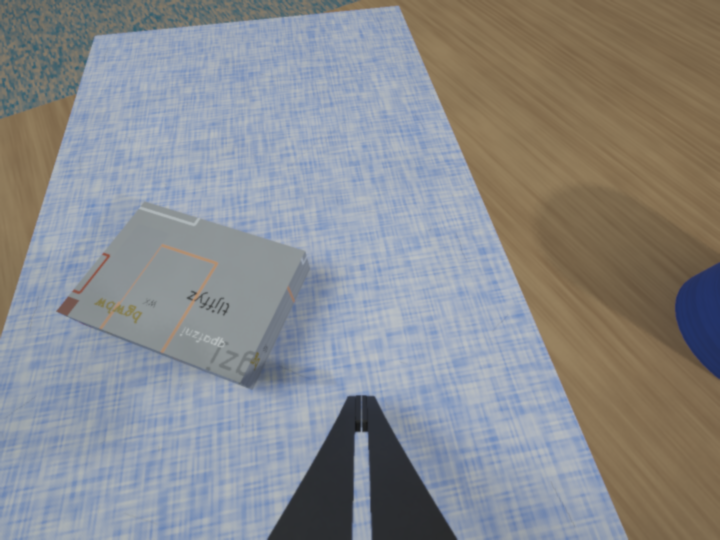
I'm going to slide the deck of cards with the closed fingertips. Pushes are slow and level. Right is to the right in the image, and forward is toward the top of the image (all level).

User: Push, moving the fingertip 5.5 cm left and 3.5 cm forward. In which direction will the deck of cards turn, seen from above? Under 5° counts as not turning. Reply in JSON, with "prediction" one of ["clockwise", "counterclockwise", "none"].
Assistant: {"prediction": "none"}
